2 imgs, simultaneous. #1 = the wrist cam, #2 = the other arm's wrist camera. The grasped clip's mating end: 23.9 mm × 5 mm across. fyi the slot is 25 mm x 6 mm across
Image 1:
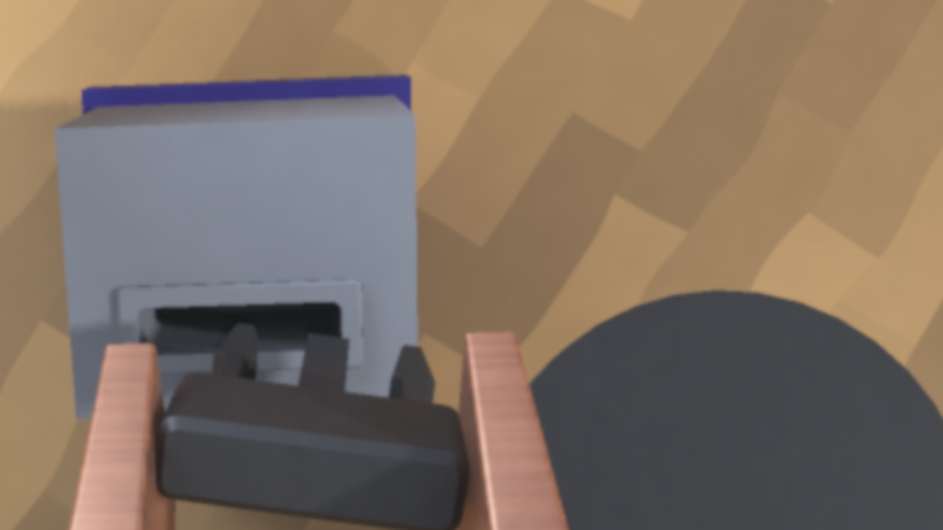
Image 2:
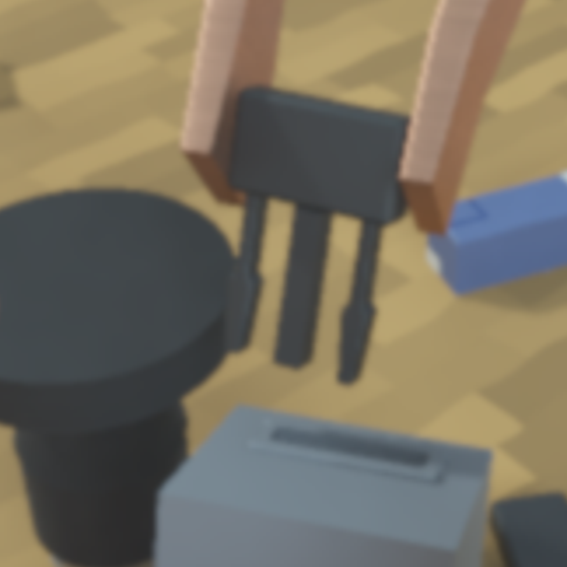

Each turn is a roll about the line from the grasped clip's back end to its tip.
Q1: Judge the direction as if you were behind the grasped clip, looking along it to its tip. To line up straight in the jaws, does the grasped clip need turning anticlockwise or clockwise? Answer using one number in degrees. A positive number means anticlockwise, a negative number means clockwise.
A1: +9

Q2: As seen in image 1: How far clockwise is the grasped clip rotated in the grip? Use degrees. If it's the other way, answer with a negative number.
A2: +9

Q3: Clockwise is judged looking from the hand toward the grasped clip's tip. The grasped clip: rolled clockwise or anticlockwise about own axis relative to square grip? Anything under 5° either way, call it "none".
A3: Clockwise

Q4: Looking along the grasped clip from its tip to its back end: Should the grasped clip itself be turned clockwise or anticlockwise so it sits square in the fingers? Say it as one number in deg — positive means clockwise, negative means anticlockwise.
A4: +9
